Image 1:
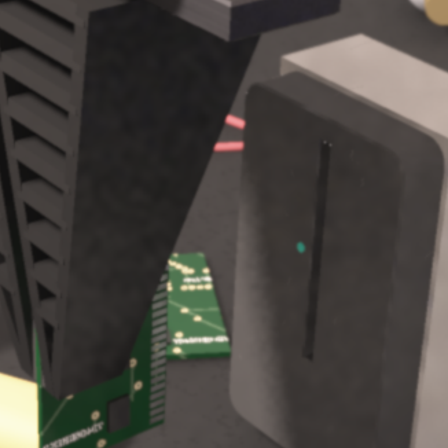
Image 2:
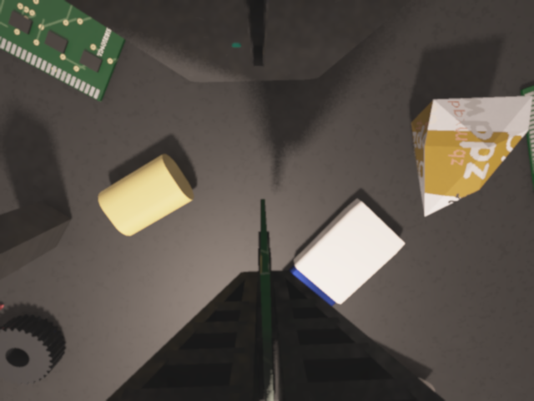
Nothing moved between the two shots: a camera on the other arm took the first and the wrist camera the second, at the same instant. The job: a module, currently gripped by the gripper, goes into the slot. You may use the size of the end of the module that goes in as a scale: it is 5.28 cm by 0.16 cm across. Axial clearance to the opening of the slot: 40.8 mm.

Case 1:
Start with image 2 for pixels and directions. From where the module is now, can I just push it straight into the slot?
Yes. It's lined up and straight, so push it straight in.
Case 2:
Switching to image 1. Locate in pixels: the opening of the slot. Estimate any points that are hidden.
(315,255)
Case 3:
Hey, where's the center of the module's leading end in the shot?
(165,314)
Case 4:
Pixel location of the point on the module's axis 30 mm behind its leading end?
(41,362)
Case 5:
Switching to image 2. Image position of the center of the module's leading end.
(263,223)
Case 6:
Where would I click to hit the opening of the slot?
(257,43)
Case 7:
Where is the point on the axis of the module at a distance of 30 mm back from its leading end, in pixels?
(266,326)
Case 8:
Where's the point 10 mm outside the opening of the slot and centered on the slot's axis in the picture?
(259,92)
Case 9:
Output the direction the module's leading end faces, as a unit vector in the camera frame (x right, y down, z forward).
[-0.03, -0.97, -0.26]
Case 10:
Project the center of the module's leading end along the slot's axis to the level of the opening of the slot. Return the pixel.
(257,44)
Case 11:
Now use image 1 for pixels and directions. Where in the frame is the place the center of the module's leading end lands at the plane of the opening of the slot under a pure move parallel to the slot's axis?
(315,257)
